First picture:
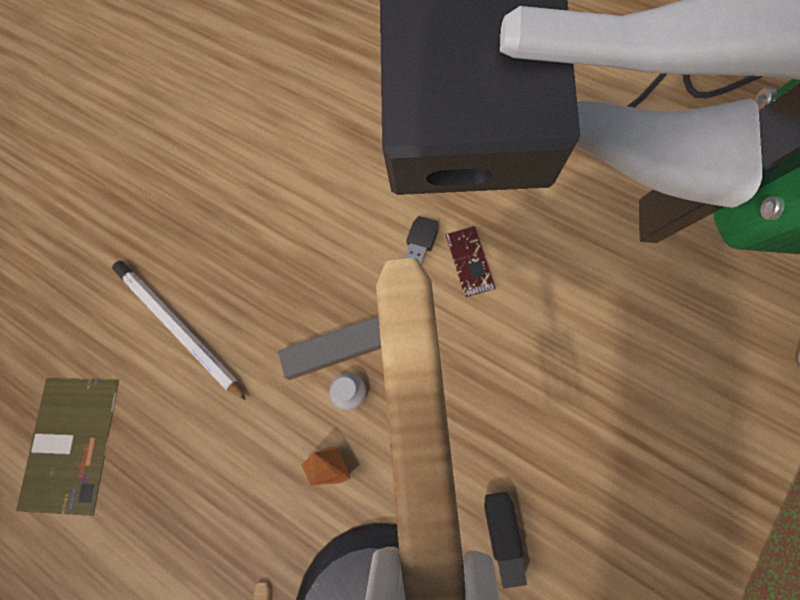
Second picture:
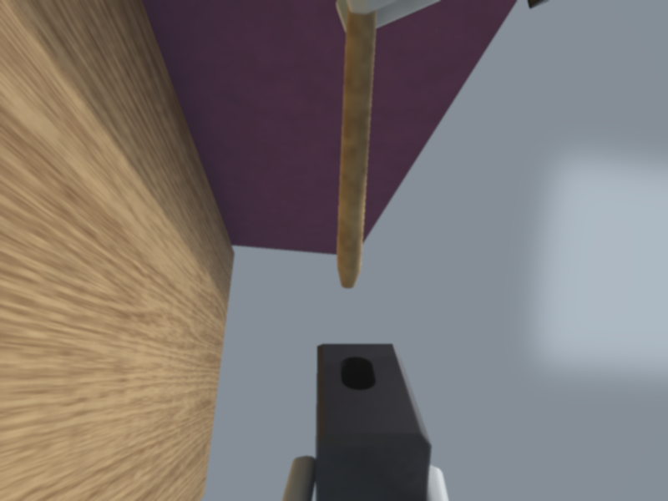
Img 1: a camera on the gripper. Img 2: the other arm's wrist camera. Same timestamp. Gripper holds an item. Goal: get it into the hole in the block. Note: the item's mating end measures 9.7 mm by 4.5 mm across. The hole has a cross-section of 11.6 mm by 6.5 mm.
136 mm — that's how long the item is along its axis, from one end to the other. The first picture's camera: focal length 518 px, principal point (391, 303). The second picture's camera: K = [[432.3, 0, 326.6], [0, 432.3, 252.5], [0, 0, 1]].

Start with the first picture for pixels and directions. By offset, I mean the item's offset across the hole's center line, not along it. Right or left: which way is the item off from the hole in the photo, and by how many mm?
Left, 10.5 mm

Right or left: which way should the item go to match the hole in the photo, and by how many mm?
Right, 10.5 mm

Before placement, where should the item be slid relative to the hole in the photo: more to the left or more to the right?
It should be slid more to the right.

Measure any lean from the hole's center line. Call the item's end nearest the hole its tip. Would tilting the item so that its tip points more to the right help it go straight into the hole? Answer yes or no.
yes

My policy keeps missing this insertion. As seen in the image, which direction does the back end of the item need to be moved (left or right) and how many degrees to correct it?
Left, 4.4 degrees

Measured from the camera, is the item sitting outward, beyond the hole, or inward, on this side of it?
Outward

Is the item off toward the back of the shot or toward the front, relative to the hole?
Toward the back

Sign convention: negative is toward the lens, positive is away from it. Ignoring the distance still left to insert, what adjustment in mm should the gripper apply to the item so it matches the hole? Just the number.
-1.5
